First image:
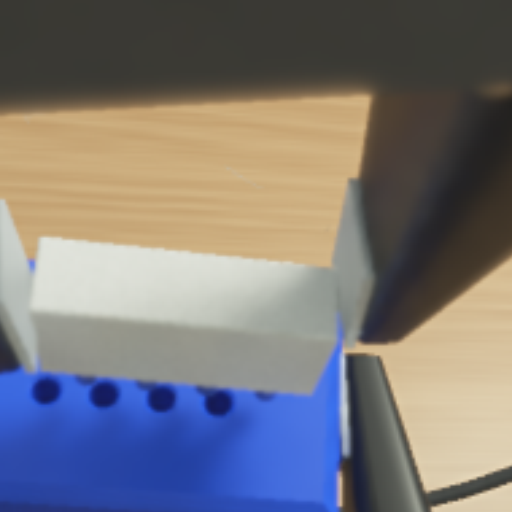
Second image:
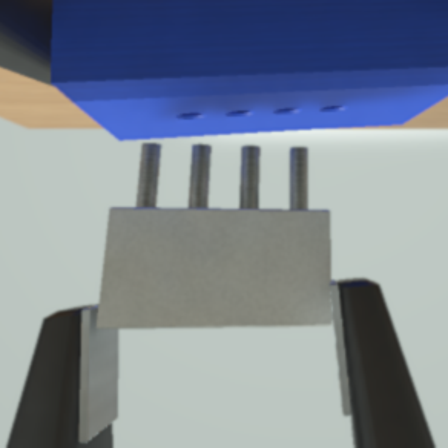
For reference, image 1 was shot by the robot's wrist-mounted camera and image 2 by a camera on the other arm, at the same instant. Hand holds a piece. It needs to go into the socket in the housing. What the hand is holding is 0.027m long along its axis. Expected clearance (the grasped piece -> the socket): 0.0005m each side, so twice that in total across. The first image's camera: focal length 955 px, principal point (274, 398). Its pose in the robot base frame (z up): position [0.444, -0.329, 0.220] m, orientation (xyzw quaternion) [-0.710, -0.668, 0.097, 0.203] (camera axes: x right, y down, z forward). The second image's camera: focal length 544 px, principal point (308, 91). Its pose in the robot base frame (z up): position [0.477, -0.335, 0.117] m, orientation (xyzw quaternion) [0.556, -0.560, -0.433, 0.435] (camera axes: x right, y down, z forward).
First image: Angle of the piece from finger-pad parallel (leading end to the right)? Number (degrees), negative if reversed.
-6

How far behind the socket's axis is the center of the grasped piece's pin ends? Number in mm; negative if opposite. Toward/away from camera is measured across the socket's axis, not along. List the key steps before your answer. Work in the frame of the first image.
The first image: leading end at (176, 383), socket at (131, 395)
The second image: leading end at (226, 146), socket at (263, 112)
Let g be the gap along the axis, d the offset away from the first image's camera, and s the offset to the right in the first image
s ≈ 6.3 mm
In the first image it looks 0.6 mm out along the axis: 0.43 g + 0.9 d - 0.05 s = 0.6
In the second image it looks 5.1 mm out along the axis: 0.98 g + 0.2 d + 0.03 s = 5.1
Solving: g = 5.3 mm, d = -1.5 mm
=> -1.5

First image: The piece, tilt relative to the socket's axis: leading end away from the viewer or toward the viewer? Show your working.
Leading end at (176, 383)
20 mm back along its center line: (185, 316)
If it were straight, that would be at (170, 307)
The difference has a component of 10.9 px toward the viewer
At about 7.57 px/mm, that's 10.9 / 7.57 = 1.4 mm
Its rear end leans asin(1.4 / 20) = 4° that way, so its leading end points away from the viewer
=> Away

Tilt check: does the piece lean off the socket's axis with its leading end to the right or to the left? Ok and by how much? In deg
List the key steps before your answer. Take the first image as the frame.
Leading end at (176, 383)
20 mm back along its center line: (185, 316)
If it were straight, that would be at (170, 307)
The difference has a component of 13.5 px to the right
At about 8.73 px/mm, that's 13.5 / 8.73 = 1.5 mm
Its rear end leans asin(1.5 / 20) = 4° that way, so its leading end points to the left
=> Left, 4°

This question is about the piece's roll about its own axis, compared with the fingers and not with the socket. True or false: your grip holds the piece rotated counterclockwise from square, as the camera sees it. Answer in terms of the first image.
False

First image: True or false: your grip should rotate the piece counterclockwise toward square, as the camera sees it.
True

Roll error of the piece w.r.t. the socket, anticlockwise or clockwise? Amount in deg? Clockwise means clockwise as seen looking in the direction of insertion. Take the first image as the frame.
Anticlockwise, 1°

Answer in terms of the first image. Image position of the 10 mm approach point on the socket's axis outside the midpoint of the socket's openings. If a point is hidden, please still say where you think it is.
(125, 362)

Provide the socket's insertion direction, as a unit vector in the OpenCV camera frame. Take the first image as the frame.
[-0.06, 0.42, 0.90]

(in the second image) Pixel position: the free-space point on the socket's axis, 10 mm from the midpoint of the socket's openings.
(267, 172)

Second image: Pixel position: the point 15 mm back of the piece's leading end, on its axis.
(222, 240)

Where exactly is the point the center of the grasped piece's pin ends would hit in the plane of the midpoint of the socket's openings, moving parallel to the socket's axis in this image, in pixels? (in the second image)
(225, 114)

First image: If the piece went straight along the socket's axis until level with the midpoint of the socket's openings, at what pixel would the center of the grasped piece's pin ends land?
(178, 400)

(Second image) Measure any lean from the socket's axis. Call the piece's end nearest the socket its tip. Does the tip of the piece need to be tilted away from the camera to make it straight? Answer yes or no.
no

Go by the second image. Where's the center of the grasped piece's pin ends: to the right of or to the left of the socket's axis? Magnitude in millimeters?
Left, 6.5 mm

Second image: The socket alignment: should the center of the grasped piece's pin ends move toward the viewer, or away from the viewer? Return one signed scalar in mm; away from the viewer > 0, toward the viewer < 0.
0.4
